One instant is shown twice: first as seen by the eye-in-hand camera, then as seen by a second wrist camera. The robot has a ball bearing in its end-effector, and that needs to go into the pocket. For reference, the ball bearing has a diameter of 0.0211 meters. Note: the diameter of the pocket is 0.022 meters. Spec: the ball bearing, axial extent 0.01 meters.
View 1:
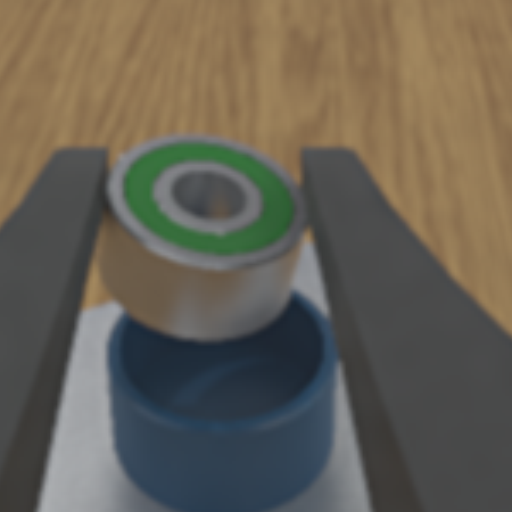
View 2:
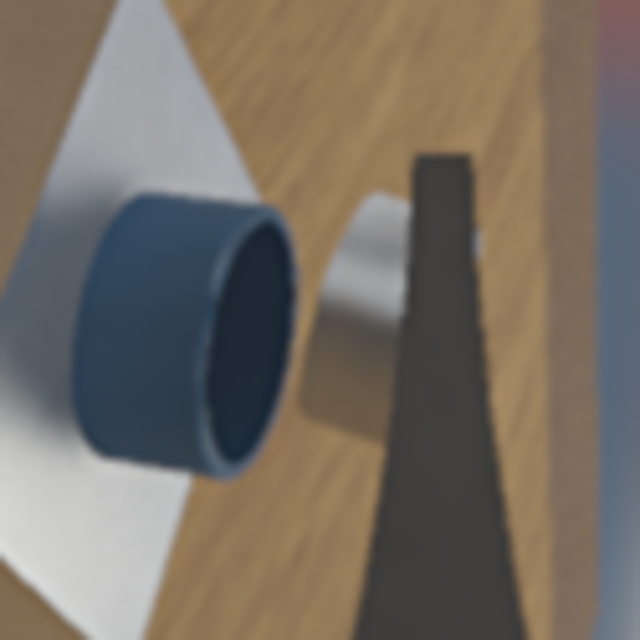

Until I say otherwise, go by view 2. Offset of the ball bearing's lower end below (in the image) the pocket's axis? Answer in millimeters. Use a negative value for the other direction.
-4.2
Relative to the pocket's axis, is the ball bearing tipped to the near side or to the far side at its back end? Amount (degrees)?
Far side, 4 degrees
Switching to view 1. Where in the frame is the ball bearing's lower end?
[194, 264]
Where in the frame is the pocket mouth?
[221, 342]
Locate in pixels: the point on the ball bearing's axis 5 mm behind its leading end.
[201, 228]
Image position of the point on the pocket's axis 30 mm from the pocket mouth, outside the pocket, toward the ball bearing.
[216, 99]
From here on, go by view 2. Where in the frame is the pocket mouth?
[253, 340]
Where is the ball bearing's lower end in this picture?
[344, 305]
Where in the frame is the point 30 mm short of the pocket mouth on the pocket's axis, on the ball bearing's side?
[580, 387]
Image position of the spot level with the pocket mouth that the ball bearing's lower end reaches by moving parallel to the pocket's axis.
[262, 294]
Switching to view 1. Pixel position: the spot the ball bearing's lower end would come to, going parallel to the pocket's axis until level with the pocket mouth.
[196, 322]
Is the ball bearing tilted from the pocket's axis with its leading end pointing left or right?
Left
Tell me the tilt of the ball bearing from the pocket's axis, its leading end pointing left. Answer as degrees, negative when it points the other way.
10
